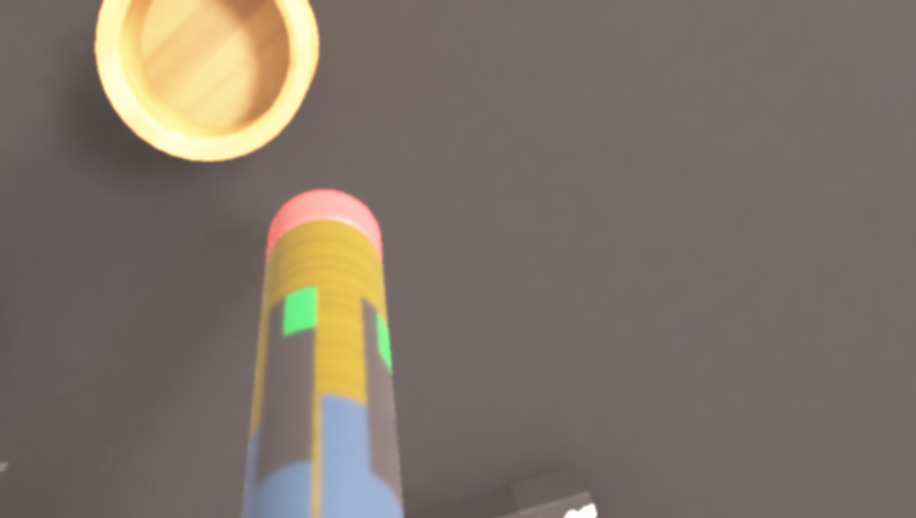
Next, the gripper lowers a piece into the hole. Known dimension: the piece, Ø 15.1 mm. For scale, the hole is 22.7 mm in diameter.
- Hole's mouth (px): [204, 51]
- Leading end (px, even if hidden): [324, 240]
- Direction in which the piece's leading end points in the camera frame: [-0.03, -0.54, 0.84]
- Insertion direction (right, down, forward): [-0.03, -0.31, 0.95]
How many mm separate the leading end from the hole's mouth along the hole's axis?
Unclear from nearly end-on: about 0 to 6 mm. A look from the side would settle it.
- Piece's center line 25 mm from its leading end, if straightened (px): [321, 274]
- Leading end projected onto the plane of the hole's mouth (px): [324, 237]
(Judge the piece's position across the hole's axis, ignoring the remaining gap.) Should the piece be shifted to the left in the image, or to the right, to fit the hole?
It should be shifted to the left.
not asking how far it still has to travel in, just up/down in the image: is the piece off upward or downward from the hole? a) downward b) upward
a
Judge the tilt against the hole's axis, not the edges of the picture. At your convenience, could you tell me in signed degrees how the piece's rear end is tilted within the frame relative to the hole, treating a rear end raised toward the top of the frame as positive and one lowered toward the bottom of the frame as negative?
-15°
